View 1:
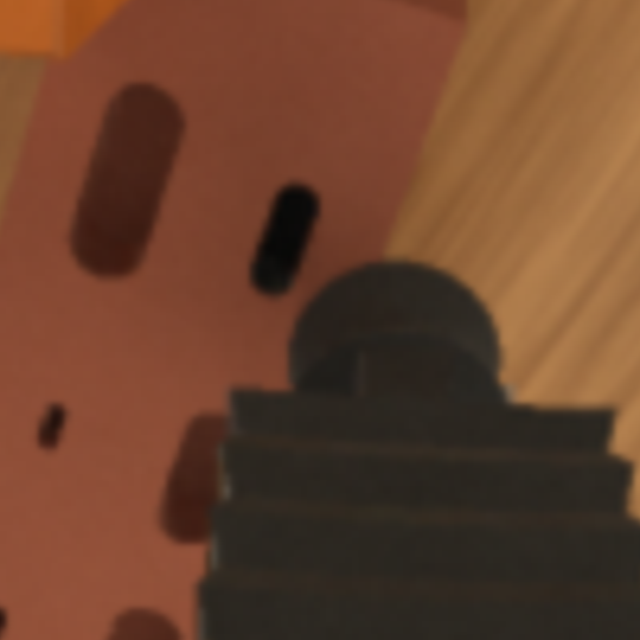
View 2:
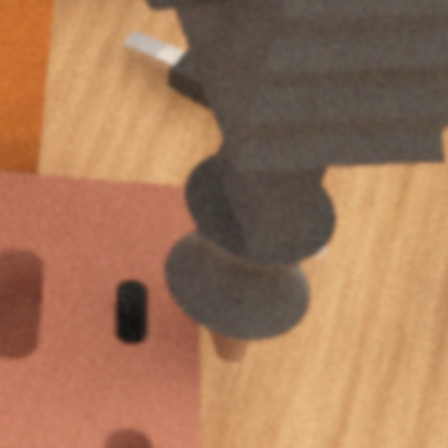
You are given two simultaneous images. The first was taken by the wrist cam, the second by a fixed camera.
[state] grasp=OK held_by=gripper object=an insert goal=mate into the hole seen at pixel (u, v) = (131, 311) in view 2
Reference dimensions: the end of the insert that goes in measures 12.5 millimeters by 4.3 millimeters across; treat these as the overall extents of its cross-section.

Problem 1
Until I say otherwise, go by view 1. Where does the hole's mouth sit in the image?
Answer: (284, 240)
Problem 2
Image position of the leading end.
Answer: (392, 317)
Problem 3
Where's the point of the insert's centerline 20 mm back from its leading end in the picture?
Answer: (396, 419)
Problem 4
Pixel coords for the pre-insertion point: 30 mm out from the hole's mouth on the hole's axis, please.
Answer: (240, 383)
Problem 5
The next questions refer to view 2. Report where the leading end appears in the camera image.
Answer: (222, 330)
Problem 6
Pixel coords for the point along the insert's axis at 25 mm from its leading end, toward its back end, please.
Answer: (262, 197)
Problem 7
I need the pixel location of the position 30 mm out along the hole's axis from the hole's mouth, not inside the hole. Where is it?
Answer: (155, 149)
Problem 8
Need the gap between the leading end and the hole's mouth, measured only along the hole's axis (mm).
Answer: 1.4
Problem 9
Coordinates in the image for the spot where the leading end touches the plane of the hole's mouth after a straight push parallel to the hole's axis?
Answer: (221, 337)
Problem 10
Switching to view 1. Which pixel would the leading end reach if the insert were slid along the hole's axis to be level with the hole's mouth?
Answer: (393, 311)
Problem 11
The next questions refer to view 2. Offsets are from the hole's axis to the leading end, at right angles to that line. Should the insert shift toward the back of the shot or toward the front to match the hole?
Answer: Toward the back
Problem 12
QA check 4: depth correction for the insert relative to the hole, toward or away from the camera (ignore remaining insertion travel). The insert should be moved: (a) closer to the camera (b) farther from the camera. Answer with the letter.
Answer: b
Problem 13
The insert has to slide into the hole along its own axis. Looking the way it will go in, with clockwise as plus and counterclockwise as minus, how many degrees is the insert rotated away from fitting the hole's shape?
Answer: -14°
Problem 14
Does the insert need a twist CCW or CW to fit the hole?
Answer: It needs a 14° twist CW.
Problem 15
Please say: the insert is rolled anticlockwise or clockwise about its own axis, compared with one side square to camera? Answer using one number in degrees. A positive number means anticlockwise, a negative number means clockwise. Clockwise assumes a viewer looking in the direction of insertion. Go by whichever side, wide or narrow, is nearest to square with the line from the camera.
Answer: 26
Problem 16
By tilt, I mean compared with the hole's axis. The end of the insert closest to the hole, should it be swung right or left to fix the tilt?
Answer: It should be swung right.
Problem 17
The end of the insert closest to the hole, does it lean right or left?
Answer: It leans left.
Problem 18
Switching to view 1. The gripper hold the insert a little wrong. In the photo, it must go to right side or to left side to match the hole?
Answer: Left side
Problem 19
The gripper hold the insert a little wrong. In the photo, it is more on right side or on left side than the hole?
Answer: Right side
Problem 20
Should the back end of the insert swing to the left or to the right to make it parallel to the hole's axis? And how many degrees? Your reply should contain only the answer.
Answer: 4° left
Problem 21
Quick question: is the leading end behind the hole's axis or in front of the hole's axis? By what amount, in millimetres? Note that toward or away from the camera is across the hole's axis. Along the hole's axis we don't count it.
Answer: 5.3 mm behind
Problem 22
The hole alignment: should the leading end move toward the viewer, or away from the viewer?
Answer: toward
